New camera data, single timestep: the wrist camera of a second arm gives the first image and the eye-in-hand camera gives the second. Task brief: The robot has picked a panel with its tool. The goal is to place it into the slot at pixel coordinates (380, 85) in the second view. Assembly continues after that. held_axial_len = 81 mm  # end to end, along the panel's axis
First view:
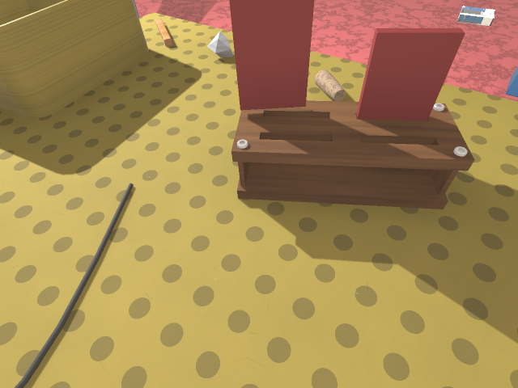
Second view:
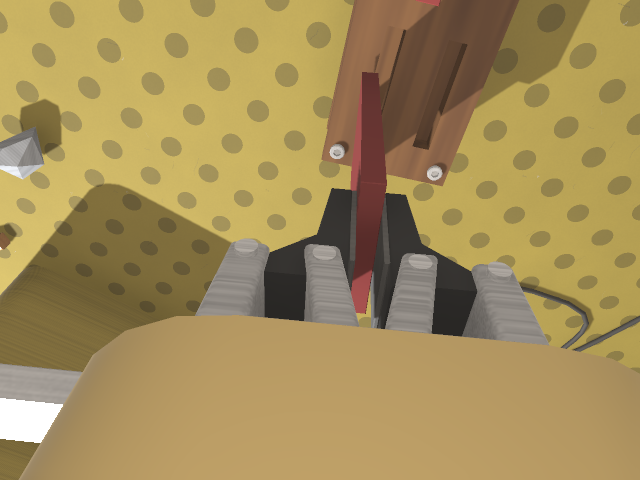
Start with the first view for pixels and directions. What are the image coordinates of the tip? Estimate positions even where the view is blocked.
(272, 105)

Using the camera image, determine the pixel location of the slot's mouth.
(296, 114)

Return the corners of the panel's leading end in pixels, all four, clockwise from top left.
(240, 105), (304, 101), (305, 106), (240, 110)

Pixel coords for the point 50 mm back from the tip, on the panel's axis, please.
(271, 17)

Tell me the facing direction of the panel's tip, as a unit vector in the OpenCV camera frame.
[0.04, 0.66, 0.75]

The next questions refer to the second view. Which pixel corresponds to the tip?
(363, 125)

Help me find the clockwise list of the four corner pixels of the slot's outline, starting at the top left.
(387, 25), (406, 29), (375, 138), (358, 134)

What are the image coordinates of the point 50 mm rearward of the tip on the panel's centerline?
(363, 191)

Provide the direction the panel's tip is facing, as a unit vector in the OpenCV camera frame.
[0.08, -0.59, 0.80]

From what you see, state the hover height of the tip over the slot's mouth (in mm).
4 mm

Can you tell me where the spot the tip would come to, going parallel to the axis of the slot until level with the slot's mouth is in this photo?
(363, 121)

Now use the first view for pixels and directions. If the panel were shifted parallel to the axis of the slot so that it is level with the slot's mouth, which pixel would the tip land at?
(272, 111)

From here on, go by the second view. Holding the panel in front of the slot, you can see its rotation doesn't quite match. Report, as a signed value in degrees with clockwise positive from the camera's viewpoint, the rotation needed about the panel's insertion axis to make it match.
+8.0 degrees

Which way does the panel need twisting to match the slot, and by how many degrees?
Clockwise, 8.0°

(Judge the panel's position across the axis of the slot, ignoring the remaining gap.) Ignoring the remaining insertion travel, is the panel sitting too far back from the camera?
Yes.
